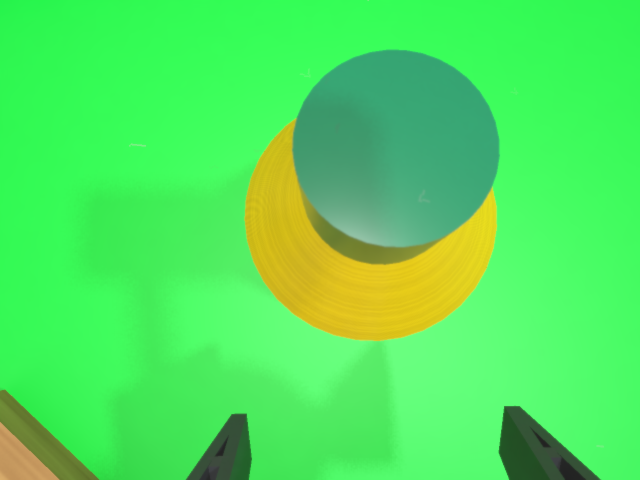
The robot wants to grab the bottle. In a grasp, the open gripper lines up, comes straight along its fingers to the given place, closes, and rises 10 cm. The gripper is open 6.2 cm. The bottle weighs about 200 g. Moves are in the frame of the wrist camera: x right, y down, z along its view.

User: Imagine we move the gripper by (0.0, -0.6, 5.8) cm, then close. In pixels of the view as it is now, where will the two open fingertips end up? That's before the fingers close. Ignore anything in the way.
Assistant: (272, 354) and (440, 349)

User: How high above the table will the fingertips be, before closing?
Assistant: 2.0 cm

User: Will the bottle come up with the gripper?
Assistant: No
